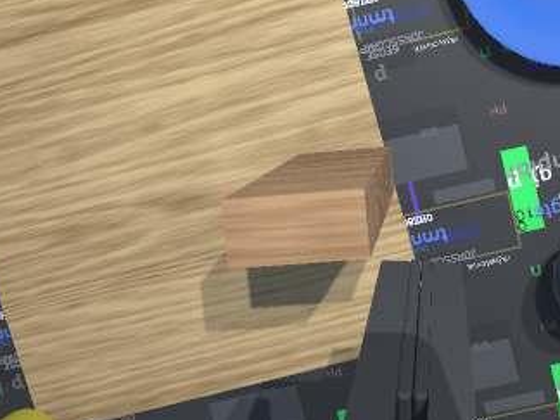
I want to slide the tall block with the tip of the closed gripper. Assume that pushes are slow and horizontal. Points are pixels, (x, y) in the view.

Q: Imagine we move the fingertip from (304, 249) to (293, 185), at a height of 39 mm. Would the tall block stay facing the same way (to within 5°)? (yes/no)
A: no
